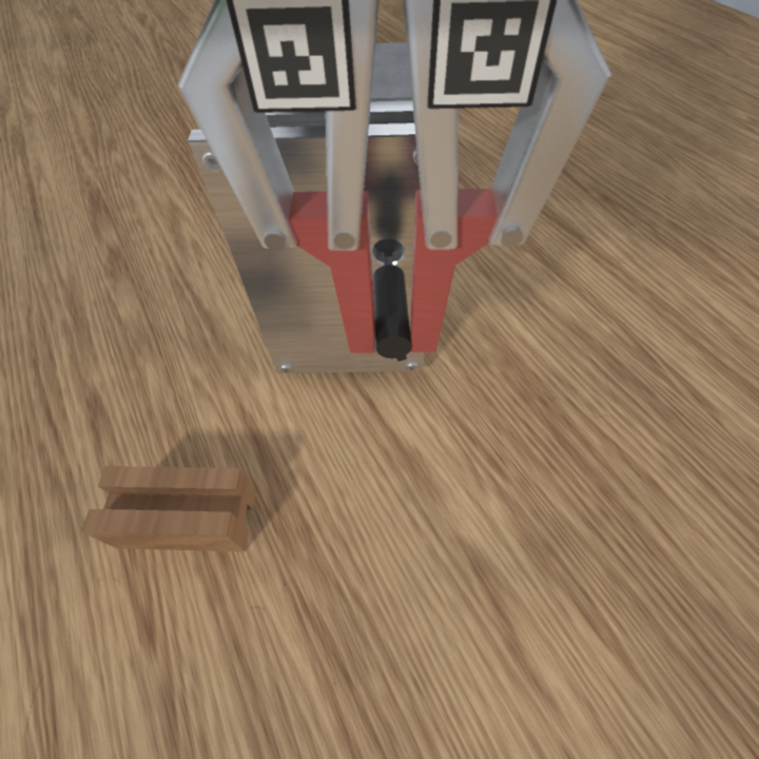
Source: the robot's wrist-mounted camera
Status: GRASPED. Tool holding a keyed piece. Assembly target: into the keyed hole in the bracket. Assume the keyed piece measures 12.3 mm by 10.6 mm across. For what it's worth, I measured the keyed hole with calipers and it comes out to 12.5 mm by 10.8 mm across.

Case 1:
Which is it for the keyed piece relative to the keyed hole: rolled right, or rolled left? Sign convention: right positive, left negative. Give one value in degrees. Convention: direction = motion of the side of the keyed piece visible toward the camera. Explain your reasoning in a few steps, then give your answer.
Across its leading end, its midline runs from [374, 282] to [403, 271]
Matched to the keyed hole, that would run from [372, 277] to [404, 276]
So it's rolled about 22° left
Final answer: -22
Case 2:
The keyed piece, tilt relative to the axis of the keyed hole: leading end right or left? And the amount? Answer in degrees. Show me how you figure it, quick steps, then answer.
Leading end at [388, 277]
20 mm back along its center line: [392, 323]
If it were straight, that would be at [389, 323]
The difference has a component of 2.5 px right
At about 3.27 px/mm, that's 2.5 / 3.27 = 0.8 mm
Its rear end leans asin(0.8 / 20) = 2° that way, so its leading end points left
Final answer: 2 degrees left
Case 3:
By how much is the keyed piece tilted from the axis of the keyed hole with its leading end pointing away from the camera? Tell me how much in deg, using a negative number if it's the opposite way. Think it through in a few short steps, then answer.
Leading end at [388, 277]
20 mm back along its center line: [392, 323]
If it were straight, that would be at [389, 323]
The difference has a component of 0.8 px closer to the camera
At about 2.12 px/mm, that's 0.8 / 2.12 = 0.4 mm
Its rear end leans asin(0.4 / 20) = 1° that way, so its leading end points farther from the camera
Final answer: 1
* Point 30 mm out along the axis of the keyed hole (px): [389, 319]
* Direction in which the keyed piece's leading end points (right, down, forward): [-0.04, -0.83, 0.56]
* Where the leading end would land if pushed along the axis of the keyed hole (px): [388, 252]
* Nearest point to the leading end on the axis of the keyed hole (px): [388, 277]
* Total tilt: 2 degrees
